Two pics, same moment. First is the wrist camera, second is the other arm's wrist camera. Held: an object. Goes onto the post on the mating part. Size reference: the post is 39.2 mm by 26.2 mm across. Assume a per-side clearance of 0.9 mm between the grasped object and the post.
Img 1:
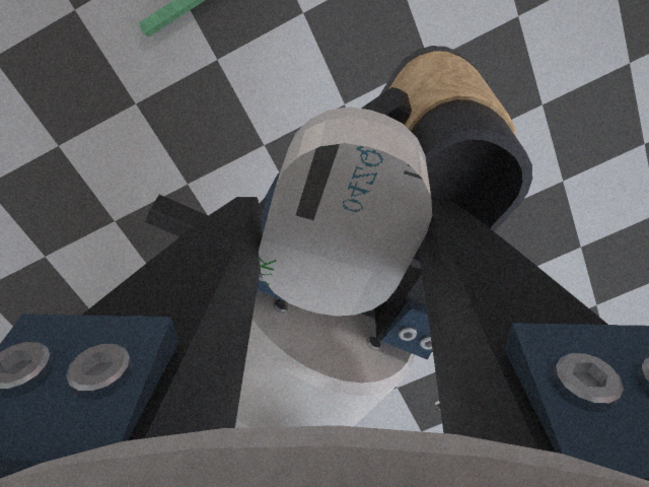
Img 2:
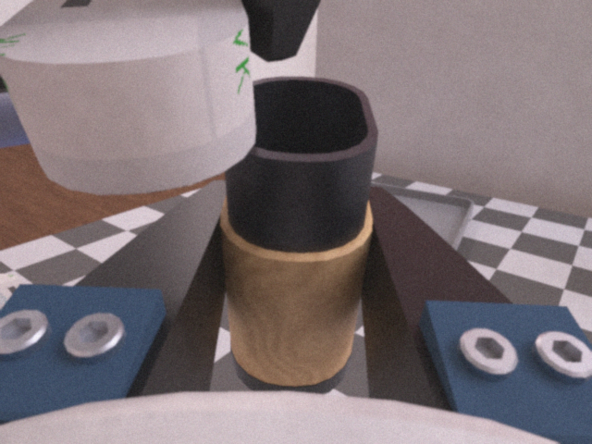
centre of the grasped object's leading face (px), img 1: (344, 198)
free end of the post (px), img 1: (452, 206)
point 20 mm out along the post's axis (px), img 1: (470, 260)
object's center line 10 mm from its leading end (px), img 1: (341, 223)
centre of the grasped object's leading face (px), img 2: (156, 118)
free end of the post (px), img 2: (300, 110)
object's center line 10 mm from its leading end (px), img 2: (142, 55)
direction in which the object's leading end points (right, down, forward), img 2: [0.01, 0.78, 0.63]
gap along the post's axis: 0.1 cm
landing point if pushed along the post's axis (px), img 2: (157, 126)
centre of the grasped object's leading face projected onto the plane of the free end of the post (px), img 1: (344, 194)
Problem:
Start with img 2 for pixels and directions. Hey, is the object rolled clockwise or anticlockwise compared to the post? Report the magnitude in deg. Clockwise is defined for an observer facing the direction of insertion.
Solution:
12° anticlockwise
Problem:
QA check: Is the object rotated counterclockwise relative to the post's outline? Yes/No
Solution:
Yes
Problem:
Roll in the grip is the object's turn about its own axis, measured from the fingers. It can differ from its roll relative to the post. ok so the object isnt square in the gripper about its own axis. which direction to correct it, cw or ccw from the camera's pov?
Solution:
ccw
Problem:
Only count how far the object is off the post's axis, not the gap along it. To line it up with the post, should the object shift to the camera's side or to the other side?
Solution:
the other side
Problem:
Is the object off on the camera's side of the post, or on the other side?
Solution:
the camera's side
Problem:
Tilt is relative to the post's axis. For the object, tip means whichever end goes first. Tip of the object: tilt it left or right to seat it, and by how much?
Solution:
Left by 3°
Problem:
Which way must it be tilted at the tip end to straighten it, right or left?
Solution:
left
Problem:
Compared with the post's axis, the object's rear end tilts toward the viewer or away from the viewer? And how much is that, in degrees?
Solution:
3° toward
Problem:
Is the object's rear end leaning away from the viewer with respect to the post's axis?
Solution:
no
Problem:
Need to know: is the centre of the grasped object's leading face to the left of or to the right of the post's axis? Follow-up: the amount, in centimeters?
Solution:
2.5 cm left
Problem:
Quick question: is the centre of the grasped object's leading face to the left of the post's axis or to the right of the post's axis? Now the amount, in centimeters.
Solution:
2.5 cm left
